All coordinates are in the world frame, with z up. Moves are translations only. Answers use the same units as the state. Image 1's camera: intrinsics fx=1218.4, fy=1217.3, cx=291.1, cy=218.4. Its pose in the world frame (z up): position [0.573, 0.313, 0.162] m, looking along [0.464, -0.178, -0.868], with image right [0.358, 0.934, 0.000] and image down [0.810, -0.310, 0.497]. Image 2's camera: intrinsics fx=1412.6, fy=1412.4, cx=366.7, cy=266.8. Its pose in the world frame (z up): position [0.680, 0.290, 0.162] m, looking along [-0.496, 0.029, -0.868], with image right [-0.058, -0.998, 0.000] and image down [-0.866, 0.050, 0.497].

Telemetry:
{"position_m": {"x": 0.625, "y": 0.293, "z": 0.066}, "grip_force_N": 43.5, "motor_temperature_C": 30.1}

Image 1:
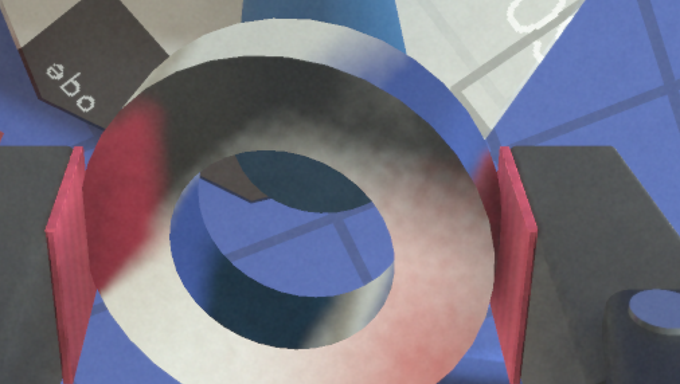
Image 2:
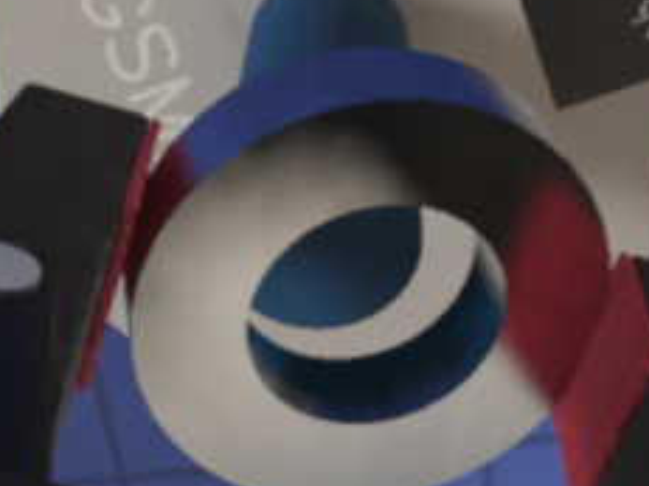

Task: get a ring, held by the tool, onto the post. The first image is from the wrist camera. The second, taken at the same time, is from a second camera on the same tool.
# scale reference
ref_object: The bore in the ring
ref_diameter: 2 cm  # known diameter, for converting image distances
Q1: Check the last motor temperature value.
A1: 30.1 C

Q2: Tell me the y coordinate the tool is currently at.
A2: 0.293 m

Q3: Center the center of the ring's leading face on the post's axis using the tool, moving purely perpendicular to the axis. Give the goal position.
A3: {"x": 0.622, "y": 0.296, "z": 0.066}

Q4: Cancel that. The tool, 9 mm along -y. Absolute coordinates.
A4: {"x": 0.625, "y": 0.284, "z": 0.066}
